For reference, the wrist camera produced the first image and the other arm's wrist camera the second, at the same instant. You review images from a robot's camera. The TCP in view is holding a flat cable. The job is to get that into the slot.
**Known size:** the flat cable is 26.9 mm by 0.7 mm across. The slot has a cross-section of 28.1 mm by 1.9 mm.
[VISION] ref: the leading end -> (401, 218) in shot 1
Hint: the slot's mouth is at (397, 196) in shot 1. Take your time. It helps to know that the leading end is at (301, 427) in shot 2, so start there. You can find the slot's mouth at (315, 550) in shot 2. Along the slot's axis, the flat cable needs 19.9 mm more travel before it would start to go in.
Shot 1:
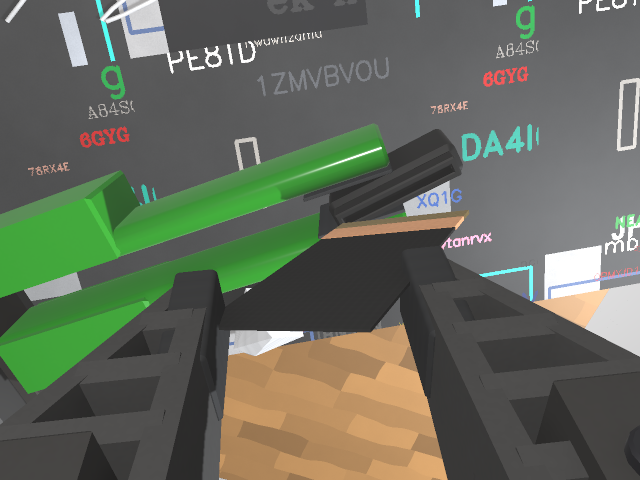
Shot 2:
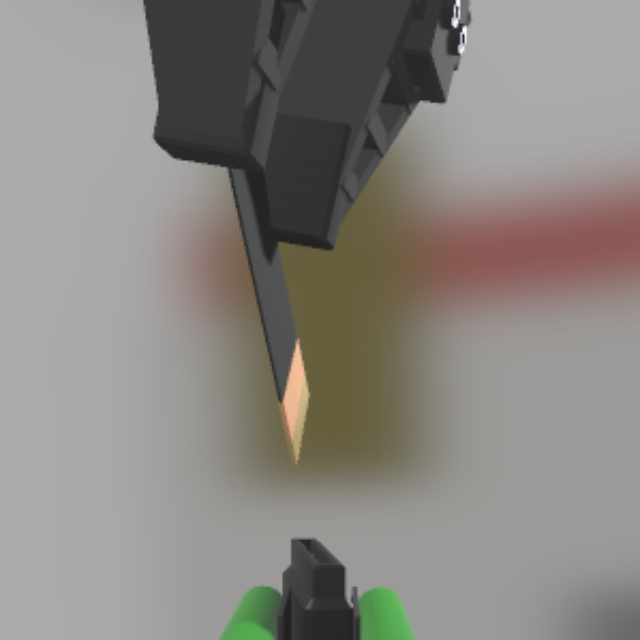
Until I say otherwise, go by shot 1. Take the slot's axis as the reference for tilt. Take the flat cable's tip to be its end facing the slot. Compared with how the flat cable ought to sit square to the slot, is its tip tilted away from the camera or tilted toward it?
Away from the camera
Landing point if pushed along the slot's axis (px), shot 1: (392, 187)
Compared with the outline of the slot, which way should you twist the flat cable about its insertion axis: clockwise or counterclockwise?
Twist it counterclockwise.
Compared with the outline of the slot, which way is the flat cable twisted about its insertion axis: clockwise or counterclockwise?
It's twisted clockwise.
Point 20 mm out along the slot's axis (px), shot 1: (407, 228)
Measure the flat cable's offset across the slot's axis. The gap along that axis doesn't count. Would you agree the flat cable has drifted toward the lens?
Yes
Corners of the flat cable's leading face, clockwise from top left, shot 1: (344, 223), (466, 210), (467, 213), (345, 226)
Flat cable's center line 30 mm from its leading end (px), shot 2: (260, 234)
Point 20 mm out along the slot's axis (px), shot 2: (316, 427)
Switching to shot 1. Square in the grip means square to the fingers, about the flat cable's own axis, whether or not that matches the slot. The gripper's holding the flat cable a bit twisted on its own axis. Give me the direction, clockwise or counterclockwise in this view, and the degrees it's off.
Counterclockwise, 9°
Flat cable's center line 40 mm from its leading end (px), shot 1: (304, 303)
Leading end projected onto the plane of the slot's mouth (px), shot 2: (300, 550)
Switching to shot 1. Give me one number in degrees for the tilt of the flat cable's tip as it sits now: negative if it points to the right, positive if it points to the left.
-24°
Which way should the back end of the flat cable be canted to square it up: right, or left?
It should be canted right.
